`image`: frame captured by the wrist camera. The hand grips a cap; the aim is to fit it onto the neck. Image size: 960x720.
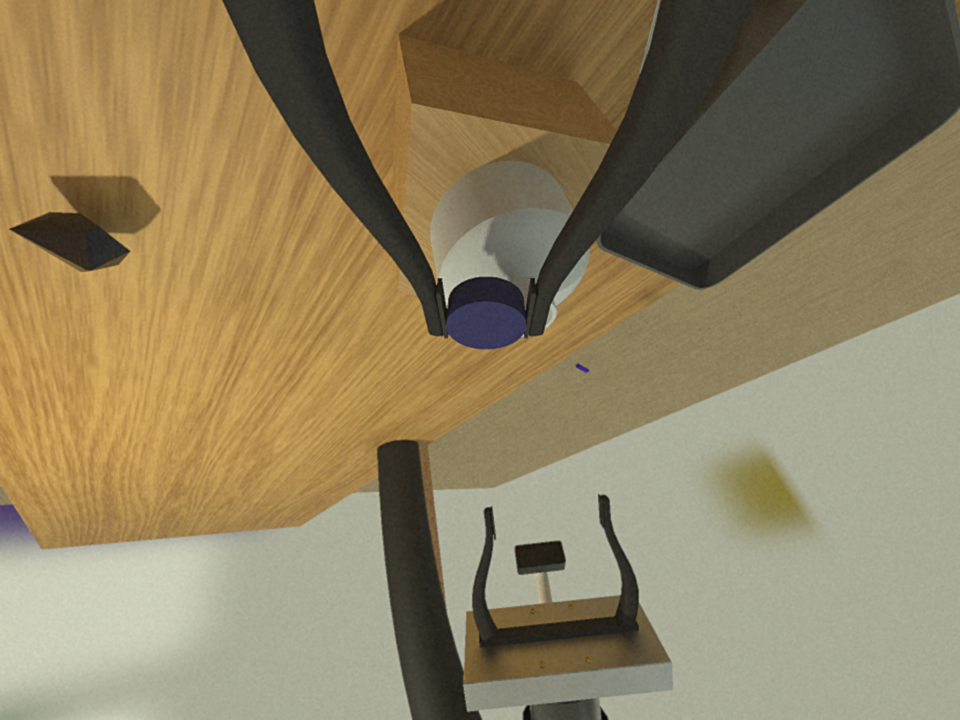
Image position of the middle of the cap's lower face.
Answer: (486, 303)

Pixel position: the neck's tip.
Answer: (529, 320)

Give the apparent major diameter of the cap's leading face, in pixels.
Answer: 76 px

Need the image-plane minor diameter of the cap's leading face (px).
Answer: 50 px

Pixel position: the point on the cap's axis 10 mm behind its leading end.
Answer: (486, 324)

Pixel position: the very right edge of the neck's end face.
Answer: (556, 311)

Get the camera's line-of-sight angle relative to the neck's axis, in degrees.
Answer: 55°

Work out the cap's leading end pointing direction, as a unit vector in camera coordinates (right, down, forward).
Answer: [0.01, -0.86, 0.51]

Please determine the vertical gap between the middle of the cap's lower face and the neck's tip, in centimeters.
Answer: 0.29 cm

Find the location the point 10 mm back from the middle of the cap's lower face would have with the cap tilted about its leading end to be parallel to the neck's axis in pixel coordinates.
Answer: (491, 324)

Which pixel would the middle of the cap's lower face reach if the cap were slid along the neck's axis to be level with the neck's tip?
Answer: (484, 297)

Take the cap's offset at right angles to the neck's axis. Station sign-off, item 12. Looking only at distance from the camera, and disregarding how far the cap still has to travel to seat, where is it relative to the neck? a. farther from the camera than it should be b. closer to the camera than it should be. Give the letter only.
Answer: b

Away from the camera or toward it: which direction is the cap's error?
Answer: Toward the camera.

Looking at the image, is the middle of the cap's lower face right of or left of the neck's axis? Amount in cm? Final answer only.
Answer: left, 1.43 cm

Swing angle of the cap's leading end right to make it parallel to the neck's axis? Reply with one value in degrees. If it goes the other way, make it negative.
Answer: -11

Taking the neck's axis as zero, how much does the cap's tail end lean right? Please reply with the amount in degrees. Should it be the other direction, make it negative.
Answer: -11
